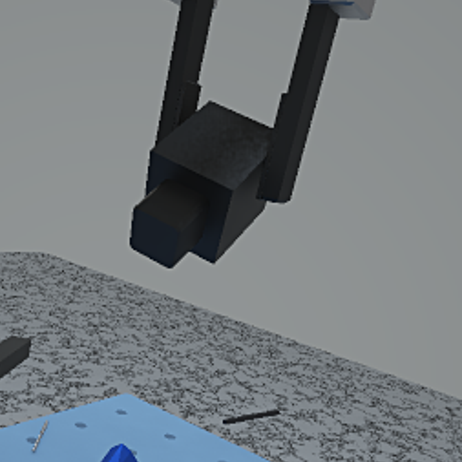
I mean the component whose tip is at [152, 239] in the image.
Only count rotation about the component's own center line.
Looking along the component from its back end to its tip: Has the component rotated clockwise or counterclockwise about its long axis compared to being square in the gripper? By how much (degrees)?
14.6 degrees counterclockwise
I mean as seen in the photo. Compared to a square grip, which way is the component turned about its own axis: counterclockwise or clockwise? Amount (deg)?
14.6 degrees clockwise
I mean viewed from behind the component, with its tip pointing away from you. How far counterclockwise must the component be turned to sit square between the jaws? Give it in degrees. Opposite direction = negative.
-14.6
